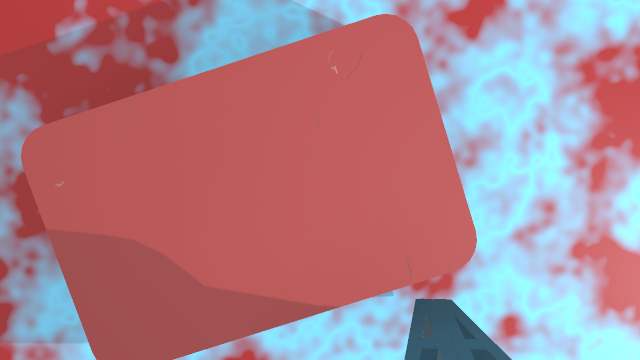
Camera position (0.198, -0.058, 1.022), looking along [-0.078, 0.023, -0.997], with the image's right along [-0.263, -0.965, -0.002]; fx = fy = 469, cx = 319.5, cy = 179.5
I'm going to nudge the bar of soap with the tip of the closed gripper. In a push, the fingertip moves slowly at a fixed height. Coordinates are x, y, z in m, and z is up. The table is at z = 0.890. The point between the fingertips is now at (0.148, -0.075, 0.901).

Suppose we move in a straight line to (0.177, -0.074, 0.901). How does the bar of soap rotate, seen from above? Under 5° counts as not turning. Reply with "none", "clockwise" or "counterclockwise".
counterclockwise
